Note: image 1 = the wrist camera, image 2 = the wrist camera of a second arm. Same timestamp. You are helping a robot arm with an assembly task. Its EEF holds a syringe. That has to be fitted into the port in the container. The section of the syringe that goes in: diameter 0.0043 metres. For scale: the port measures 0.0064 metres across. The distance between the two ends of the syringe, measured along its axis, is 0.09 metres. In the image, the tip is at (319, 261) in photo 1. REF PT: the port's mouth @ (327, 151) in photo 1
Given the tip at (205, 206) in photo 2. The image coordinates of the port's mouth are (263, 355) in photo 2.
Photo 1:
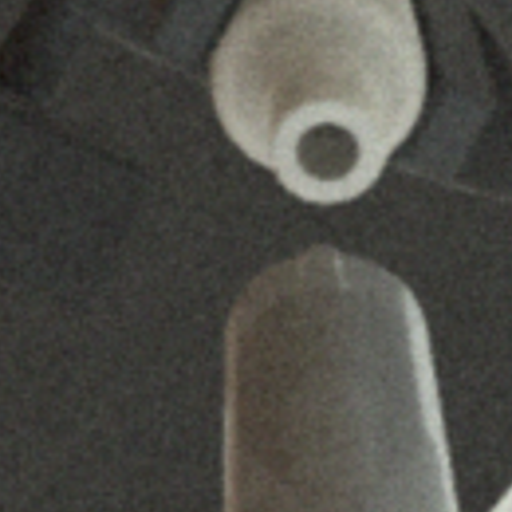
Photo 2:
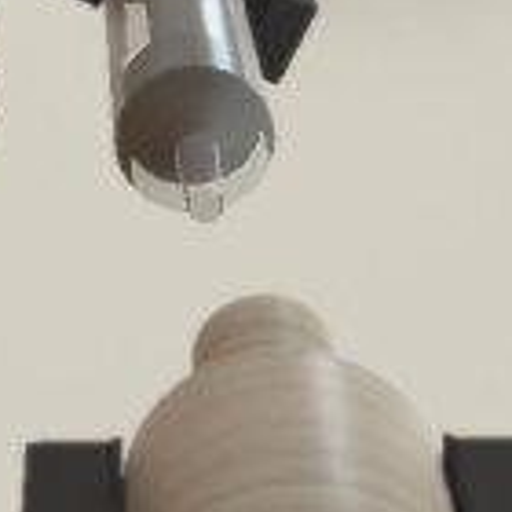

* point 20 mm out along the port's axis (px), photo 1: (340, 250)
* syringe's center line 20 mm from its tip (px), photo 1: (329, 380)
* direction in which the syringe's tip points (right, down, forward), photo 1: [0.06, -0.27, 0.96]
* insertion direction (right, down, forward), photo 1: [0.04, -0.30, 0.95]
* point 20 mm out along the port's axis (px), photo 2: (246, 229)
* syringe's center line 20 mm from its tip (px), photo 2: (190, 114)
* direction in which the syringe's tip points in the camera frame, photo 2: [0.01, 0.28, -0.96]
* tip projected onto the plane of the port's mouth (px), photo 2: (221, 370)
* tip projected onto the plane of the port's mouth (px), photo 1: (304, 126)
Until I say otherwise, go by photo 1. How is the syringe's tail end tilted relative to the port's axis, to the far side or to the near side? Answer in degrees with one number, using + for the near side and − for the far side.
2
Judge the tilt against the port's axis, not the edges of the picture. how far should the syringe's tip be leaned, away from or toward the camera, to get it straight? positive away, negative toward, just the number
-2°
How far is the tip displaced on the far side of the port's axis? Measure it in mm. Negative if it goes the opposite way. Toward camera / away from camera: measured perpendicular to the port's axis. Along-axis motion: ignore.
-3
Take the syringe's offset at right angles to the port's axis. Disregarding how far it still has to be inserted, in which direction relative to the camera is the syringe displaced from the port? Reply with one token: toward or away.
toward
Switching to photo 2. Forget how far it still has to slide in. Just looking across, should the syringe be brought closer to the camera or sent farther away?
closer
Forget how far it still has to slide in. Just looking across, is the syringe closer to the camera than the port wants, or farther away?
farther away
